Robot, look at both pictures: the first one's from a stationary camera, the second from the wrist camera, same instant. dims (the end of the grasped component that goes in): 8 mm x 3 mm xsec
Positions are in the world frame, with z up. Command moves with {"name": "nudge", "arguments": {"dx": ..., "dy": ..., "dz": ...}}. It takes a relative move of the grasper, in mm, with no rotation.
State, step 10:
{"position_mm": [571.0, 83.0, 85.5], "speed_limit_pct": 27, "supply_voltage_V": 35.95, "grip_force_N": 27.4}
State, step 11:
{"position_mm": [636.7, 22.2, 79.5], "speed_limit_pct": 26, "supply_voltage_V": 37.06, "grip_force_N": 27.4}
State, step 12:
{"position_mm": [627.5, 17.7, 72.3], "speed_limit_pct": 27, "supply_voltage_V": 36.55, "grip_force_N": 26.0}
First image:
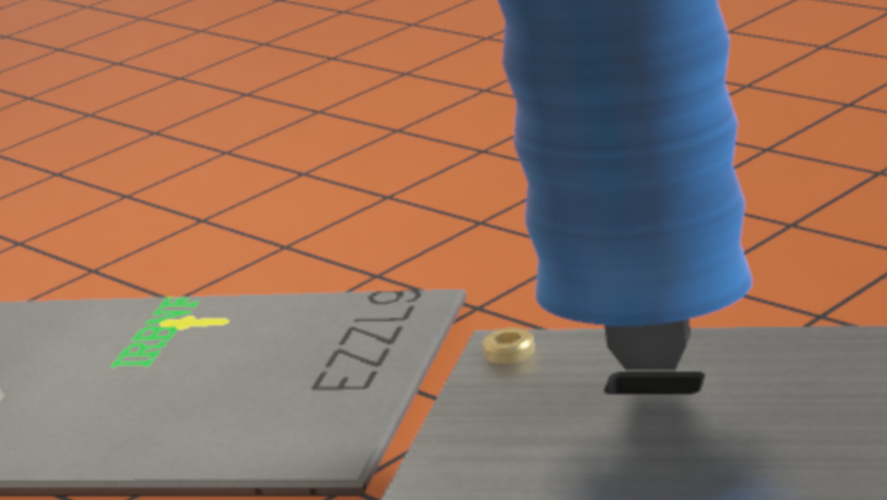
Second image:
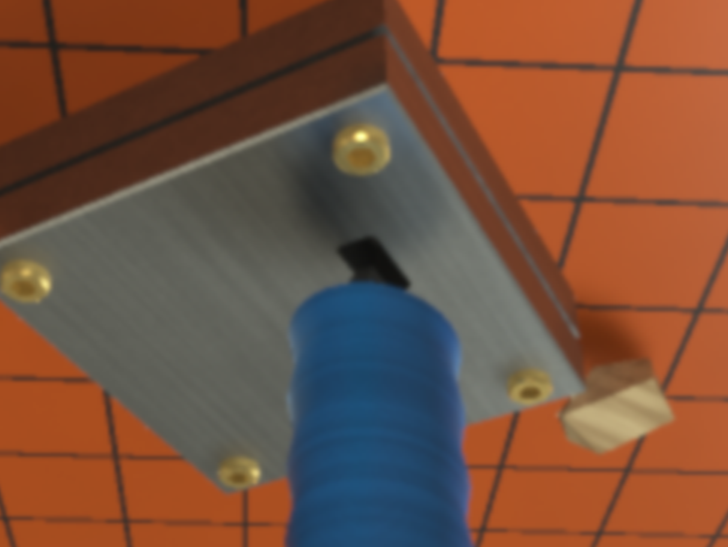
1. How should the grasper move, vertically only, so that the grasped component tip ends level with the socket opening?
{"name": "nudge", "arguments": {"dx": 0.0, "dy": 0.0, "dz": -2.0}}
